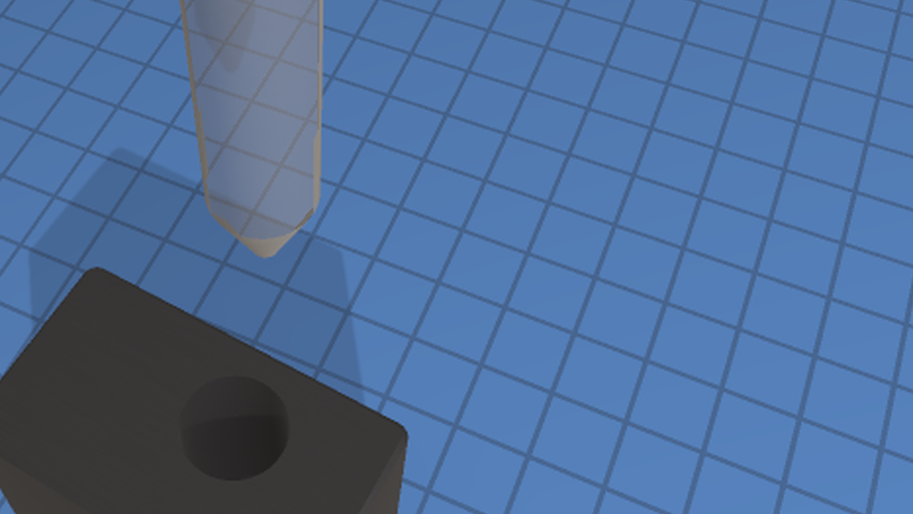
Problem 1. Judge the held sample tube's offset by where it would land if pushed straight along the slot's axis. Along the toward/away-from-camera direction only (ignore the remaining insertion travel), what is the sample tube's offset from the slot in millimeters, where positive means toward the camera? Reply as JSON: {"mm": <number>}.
{"mm": -11}
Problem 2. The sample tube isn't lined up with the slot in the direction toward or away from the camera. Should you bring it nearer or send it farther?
Nearer
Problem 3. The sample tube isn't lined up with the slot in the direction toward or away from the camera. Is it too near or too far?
Too far
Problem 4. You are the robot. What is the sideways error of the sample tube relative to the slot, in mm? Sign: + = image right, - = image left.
+9 mm
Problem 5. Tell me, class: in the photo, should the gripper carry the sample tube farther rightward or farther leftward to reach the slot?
It should carry it farther leftward.
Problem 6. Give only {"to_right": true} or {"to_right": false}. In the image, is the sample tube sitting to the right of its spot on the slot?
{"to_right": true}
